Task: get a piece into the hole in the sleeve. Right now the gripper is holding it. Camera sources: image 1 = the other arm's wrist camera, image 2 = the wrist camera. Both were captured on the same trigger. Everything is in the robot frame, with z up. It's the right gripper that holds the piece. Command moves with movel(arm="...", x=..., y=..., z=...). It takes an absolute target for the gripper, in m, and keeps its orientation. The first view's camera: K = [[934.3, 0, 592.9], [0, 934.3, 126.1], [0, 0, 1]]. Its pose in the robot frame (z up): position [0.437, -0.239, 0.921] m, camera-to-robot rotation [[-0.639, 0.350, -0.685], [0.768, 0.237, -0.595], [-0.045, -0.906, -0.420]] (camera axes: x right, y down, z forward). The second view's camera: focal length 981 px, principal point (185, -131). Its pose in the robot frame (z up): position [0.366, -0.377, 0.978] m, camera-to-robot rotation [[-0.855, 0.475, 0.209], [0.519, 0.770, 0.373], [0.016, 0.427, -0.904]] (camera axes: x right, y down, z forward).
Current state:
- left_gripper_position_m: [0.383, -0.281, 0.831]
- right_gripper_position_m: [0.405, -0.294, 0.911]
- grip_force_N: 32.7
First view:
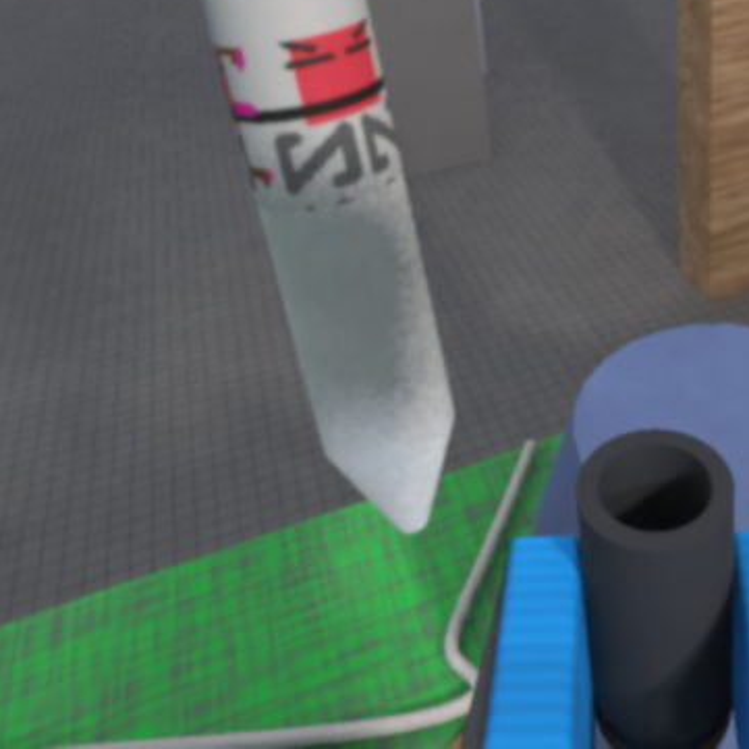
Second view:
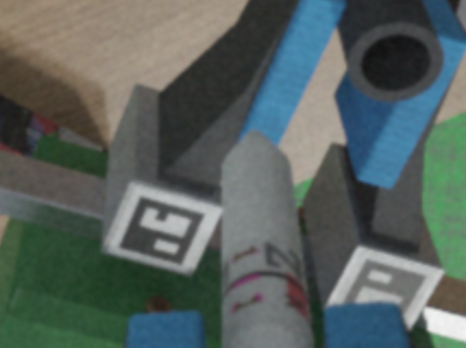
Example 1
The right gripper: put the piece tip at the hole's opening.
movel(arm="right", x=0.383, y=-0.287, z=0.901)
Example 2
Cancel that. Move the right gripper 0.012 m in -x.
movel(arm="right", x=0.393, y=-0.294, z=0.911)
